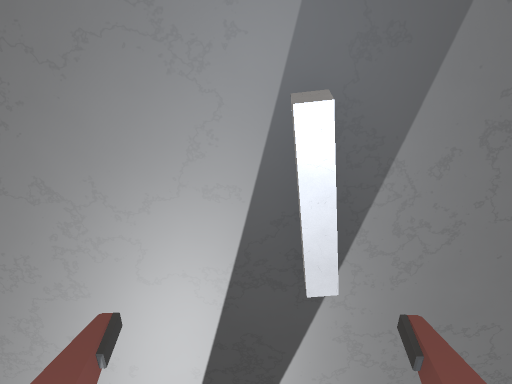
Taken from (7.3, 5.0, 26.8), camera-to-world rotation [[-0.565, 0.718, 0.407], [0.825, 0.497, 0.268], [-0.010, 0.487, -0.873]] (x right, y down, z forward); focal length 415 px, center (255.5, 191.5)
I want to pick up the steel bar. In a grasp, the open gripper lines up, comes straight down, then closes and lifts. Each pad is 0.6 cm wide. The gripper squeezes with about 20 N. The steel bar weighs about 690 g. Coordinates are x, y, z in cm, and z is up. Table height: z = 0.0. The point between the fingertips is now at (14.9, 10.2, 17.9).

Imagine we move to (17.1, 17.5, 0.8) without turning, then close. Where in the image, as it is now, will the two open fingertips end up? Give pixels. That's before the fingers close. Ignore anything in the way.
(268, 200) and (382, 200)

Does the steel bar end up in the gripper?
Yes
